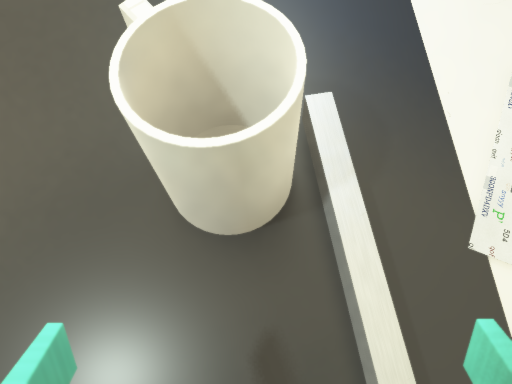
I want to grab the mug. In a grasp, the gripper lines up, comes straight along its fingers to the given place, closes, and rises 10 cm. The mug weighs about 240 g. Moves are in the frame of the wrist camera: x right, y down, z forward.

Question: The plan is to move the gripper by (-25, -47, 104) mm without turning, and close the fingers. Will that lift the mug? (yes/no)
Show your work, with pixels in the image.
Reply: Open fingertips: (114, 180) and (315, 177)
Their height above the table: 35 mm
Way in: clear.
The fingers overlap it by 33 mm from their tips.
Width at the pads: 69 mm
Once gripped, the pads press on it about 20° from head-on.
Weight: about 240 g
Center of mass: (215, 130)
The pads can hold that.
Answer: yes
